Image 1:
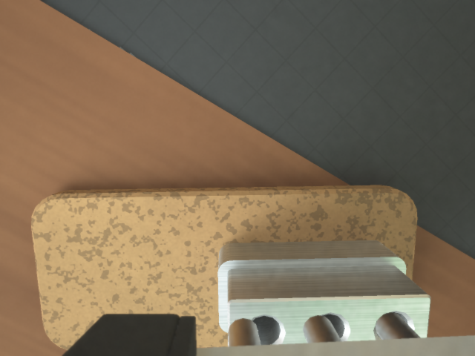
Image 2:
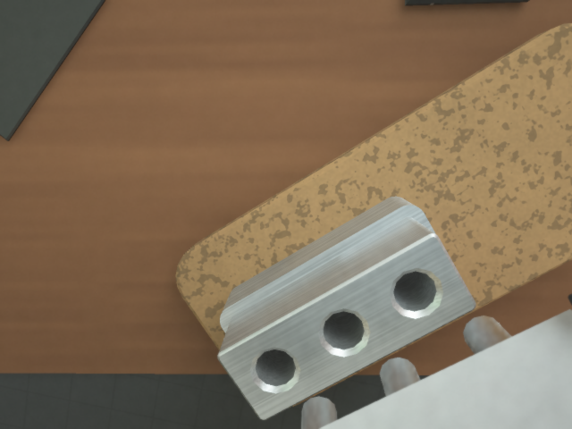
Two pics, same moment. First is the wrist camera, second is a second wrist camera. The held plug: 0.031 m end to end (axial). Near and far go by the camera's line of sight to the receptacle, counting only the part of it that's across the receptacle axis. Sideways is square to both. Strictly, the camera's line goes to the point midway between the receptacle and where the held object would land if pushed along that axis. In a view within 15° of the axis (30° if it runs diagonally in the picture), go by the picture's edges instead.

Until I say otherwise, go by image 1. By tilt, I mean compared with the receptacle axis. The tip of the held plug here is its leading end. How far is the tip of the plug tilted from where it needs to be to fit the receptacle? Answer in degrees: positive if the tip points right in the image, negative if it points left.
-2°
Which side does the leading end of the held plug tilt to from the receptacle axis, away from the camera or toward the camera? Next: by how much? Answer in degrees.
Toward, 1 deg
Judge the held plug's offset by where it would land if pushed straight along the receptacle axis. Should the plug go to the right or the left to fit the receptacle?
It should go to the right.
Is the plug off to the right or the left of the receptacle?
It's off to the left.
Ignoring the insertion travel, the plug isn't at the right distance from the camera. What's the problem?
It's too close to the camera.
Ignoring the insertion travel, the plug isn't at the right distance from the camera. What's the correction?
Move it farther from the camera.
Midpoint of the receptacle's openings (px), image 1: (329, 331)
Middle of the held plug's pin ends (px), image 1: (317, 328)
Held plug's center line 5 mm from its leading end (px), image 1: (327, 349)
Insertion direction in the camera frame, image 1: [-0.03, -0.17, 0.98]
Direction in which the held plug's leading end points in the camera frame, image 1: [-0.07, -0.17, 0.98]
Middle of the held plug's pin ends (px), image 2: (397, 373)
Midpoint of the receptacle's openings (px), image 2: (344, 333)
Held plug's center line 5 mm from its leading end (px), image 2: (406, 398)
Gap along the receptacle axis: 6.7 mm
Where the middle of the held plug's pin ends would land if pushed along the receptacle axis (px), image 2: (386, 347)
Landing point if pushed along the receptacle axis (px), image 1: (307, 305)
